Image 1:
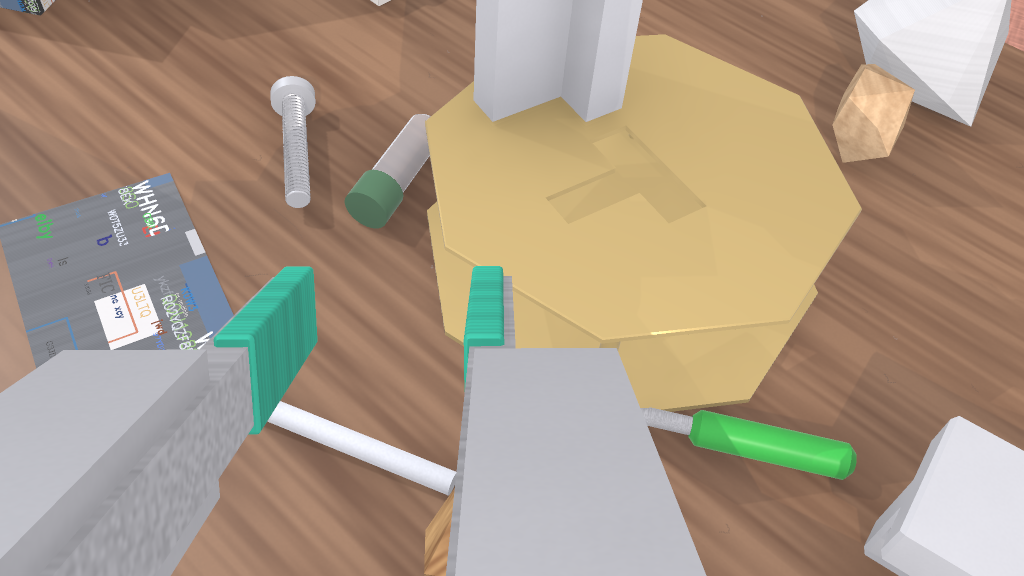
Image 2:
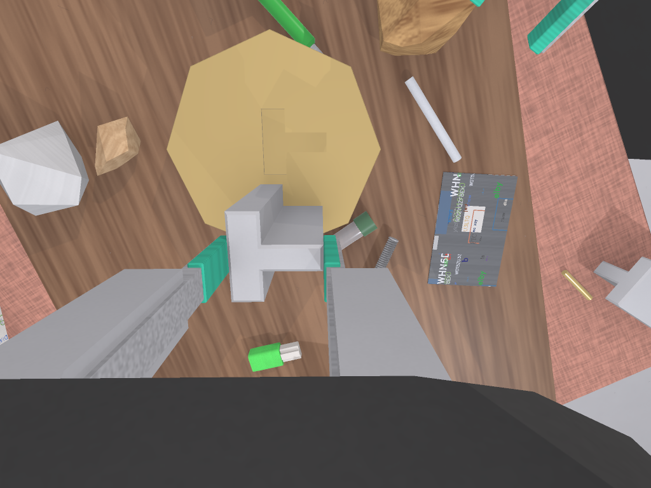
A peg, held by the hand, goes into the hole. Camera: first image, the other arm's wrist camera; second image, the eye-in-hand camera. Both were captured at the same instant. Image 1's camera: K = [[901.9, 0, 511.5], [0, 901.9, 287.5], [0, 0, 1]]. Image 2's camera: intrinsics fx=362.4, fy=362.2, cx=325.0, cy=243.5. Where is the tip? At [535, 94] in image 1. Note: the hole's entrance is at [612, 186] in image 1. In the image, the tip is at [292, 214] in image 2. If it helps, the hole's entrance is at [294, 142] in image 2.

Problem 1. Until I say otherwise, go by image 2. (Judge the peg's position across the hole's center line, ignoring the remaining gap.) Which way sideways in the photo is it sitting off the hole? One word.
left

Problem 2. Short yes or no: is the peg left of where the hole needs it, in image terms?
Yes

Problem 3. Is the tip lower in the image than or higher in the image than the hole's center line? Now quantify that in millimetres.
43 mm lower

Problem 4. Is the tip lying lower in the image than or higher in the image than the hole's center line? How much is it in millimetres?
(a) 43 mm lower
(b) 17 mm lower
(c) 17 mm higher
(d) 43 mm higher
a

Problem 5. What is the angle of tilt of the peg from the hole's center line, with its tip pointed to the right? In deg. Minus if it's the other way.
0
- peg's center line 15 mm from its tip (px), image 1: [539, 54]
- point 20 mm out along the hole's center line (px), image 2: [291, 142]
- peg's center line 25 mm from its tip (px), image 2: [289, 223]
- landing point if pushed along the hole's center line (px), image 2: [292, 214]
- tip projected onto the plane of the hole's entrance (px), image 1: [535, 95]
